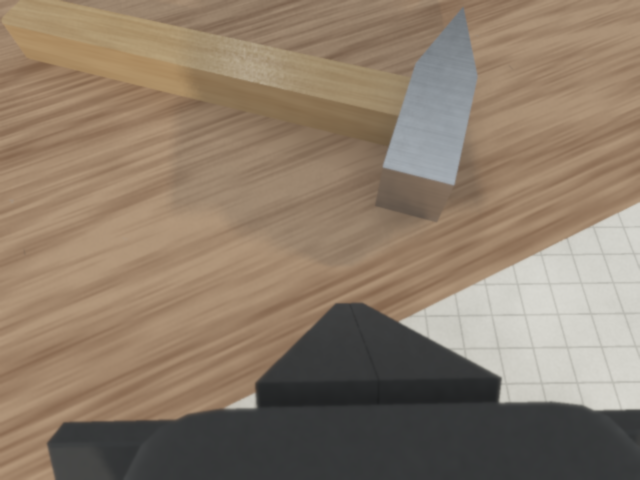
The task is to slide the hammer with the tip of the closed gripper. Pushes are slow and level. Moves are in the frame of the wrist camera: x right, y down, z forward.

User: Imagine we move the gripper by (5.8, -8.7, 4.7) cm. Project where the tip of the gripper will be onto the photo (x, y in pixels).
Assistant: (479, 85)

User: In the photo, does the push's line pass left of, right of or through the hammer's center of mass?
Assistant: Right of it

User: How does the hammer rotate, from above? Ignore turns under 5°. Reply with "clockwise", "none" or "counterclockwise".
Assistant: counterclockwise
